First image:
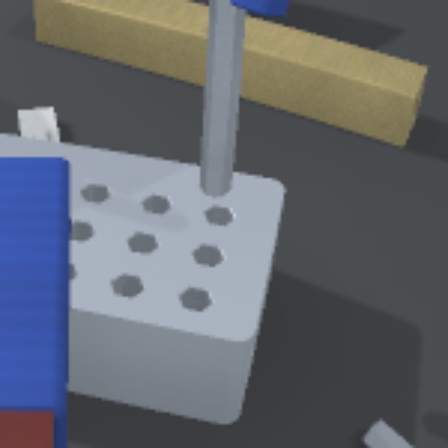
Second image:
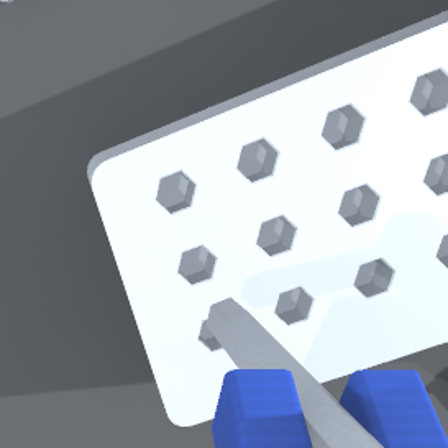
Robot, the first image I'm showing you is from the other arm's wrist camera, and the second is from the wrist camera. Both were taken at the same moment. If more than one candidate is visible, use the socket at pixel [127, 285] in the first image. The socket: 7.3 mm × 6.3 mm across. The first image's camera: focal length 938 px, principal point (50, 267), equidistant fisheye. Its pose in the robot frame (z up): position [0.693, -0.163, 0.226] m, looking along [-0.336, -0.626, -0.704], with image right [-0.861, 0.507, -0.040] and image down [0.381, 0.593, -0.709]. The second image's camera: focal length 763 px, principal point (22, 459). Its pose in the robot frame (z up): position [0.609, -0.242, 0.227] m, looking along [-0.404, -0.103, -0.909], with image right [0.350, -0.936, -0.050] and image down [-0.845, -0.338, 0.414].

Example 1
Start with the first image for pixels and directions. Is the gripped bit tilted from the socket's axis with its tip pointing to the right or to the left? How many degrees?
right, 1 deg
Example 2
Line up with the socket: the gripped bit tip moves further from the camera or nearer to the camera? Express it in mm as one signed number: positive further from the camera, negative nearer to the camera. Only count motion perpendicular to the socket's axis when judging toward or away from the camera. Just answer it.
-18.2
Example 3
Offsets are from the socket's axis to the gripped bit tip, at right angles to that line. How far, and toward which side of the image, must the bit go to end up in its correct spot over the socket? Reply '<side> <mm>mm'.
left 17.2mm
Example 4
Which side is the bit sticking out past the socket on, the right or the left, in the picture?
right
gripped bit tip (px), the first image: (215, 189)
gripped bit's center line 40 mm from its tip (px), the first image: (226, 28)
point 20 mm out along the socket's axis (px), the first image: (129, 214)
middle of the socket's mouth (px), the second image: (257, 160)
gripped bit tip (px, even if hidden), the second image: (225, 316)
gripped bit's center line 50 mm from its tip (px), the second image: (316, 422)
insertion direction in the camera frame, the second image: [0.05, -0.41, 0.91]
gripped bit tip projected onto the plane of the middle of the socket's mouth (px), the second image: (212, 300)
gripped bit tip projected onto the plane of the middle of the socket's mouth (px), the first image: (210, 232)
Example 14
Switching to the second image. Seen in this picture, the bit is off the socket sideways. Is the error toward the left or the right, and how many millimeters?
Toward the left, 5.4 mm
